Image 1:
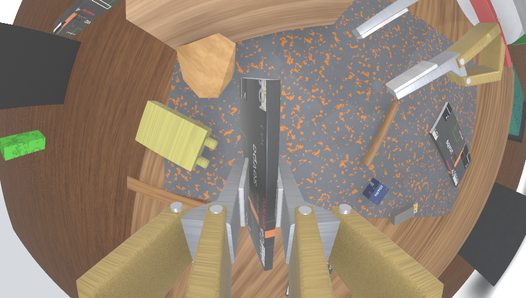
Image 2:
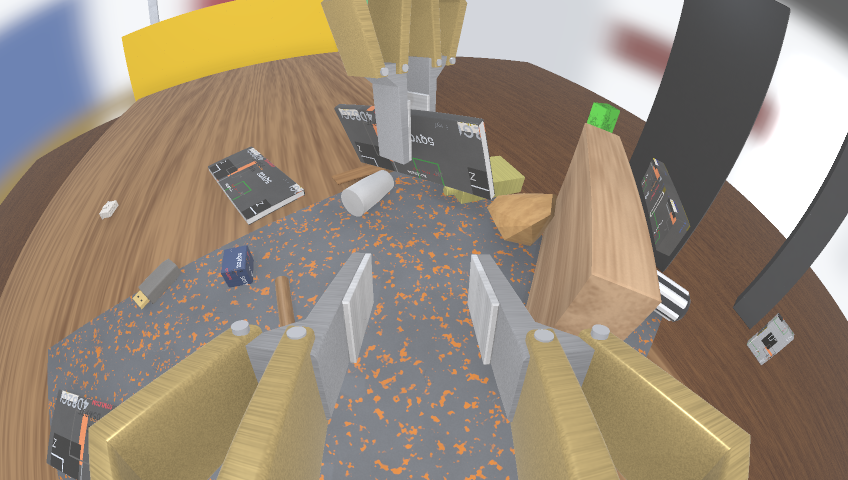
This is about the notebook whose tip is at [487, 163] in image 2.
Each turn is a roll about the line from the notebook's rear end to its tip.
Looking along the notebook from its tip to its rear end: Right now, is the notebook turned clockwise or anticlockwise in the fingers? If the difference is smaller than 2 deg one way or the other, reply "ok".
Anticlockwise
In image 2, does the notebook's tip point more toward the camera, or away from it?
Toward
